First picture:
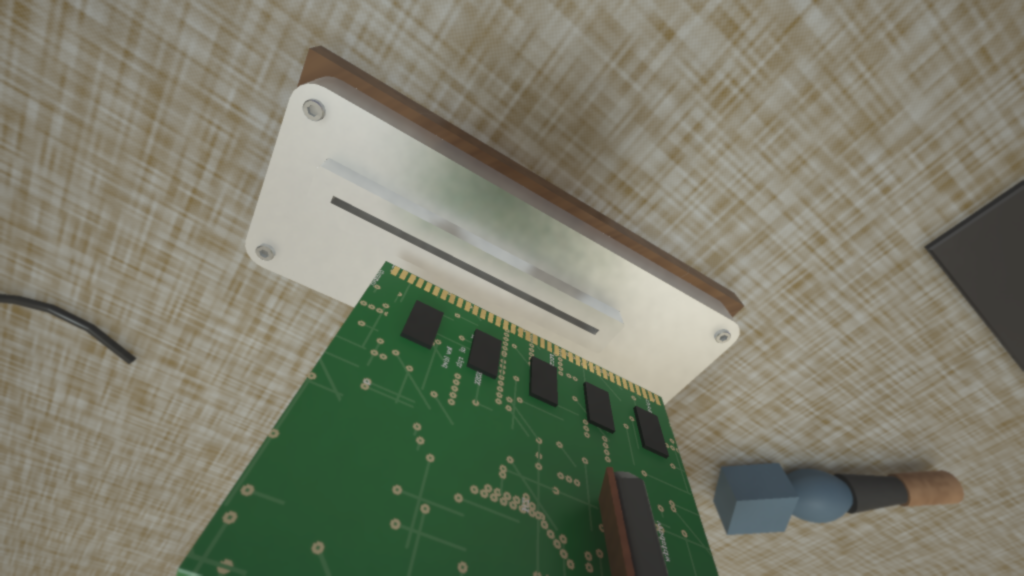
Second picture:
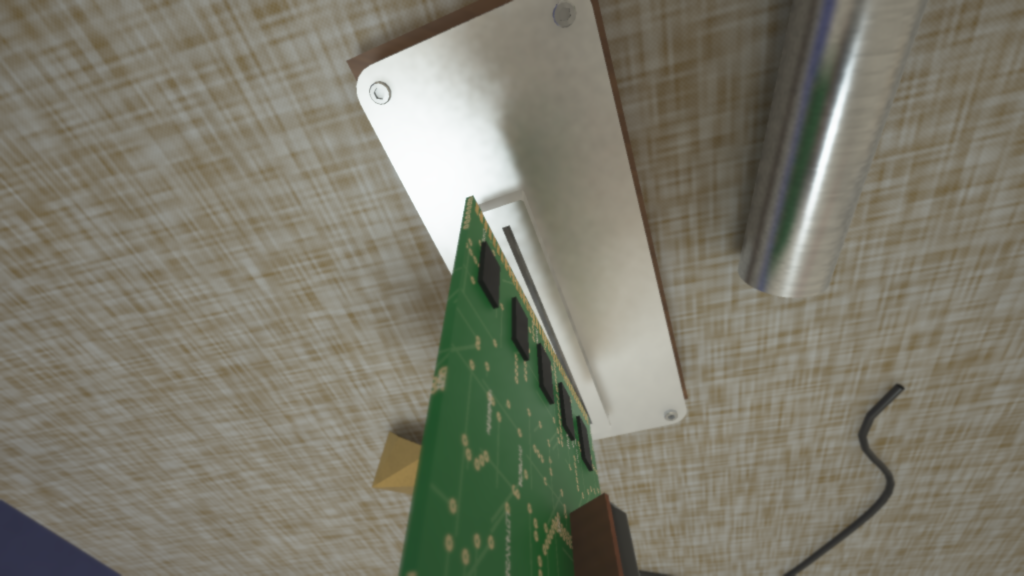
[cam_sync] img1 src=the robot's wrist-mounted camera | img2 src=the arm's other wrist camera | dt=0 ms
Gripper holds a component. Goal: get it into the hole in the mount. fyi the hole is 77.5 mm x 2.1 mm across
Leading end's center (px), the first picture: (531, 335)
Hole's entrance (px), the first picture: (477, 272)
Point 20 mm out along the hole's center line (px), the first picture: (471, 318)
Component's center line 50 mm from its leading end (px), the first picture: (524, 539)
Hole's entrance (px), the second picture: (554, 341)
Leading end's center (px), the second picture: (539, 330)
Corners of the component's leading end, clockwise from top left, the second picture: (469, 204), (477, 201), (587, 414), (581, 415)
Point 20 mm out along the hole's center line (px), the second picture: (558, 393)
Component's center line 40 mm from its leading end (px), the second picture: (551, 493)
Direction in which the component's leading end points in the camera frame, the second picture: [0.00, -0.62, 0.78]
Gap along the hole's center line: 14 mm
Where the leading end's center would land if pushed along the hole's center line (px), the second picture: (538, 295)
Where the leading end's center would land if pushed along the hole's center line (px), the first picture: (529, 301)
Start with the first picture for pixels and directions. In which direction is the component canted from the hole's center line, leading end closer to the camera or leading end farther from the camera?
Farther
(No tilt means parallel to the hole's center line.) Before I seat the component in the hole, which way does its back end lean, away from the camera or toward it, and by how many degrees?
Toward the camera, by 2 degrees.
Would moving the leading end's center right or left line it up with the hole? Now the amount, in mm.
Left, 14 mm
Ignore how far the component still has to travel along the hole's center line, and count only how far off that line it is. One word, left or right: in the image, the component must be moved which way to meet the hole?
left
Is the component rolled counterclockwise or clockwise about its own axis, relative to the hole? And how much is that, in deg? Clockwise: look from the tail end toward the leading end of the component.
Counterclockwise, 2°
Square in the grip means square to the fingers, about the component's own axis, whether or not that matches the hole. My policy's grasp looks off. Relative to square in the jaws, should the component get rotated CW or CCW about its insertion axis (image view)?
CCW
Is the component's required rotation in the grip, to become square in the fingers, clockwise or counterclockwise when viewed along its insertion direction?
Counterclockwise
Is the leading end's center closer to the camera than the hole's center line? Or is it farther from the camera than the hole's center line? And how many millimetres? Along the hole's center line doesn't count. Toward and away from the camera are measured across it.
Farther, 9 mm
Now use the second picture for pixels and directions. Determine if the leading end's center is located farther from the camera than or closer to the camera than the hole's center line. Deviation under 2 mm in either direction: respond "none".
Closer
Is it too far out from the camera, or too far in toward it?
Too far in toward the camera, 16 mm.
